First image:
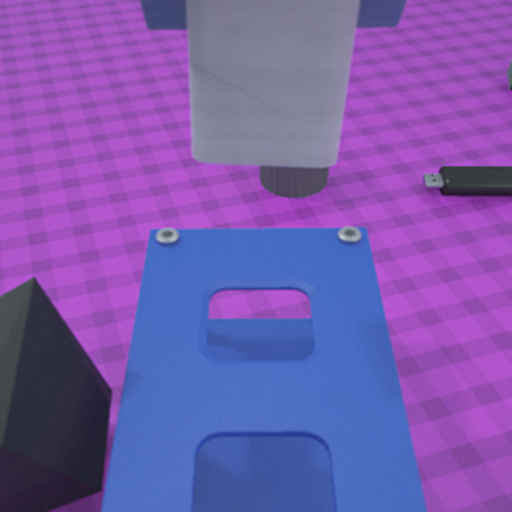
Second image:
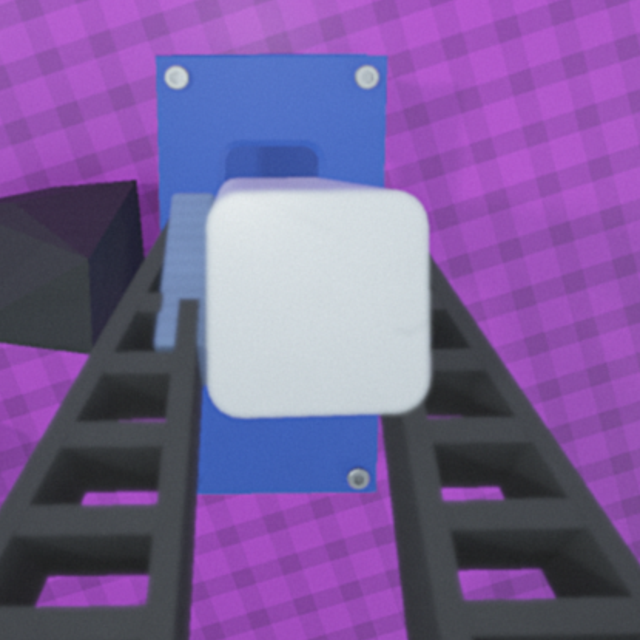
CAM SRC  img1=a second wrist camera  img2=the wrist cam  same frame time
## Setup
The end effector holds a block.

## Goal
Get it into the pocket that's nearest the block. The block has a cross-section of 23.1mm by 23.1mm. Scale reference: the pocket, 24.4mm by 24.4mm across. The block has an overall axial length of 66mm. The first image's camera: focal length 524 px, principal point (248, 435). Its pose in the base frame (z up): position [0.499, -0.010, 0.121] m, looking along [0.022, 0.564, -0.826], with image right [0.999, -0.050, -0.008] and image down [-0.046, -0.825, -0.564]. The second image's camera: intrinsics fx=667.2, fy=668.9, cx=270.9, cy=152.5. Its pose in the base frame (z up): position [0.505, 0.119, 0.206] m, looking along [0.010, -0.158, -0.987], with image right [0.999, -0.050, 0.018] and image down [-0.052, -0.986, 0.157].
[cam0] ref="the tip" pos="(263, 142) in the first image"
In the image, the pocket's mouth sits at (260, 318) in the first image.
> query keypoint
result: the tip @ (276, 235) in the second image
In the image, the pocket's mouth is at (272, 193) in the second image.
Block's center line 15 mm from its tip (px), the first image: (269, 32)
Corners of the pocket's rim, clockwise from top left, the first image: (209, 284), (308, 283), (316, 357), (205, 357)
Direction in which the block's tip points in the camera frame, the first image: [-0.04, 0.70, 0.72]
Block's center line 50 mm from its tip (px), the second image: (302, 277)
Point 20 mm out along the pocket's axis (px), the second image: (273, 211)
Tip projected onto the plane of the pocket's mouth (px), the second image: (272, 192)
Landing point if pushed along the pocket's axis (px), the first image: (260, 318)
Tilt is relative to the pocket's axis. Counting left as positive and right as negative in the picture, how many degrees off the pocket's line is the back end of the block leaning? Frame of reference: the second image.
-2°
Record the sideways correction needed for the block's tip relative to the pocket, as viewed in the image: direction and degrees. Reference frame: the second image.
Right, 2°
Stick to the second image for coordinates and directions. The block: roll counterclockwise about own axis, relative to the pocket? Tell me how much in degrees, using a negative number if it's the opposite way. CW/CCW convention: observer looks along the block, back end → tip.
0
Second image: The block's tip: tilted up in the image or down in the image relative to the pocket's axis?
Down
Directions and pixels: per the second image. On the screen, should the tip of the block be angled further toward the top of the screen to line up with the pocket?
Yes
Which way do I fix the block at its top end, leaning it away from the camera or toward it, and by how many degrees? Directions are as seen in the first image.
Toward the camera, 10°
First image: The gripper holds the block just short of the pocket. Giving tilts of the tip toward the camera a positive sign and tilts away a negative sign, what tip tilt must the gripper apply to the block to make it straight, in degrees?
-10°
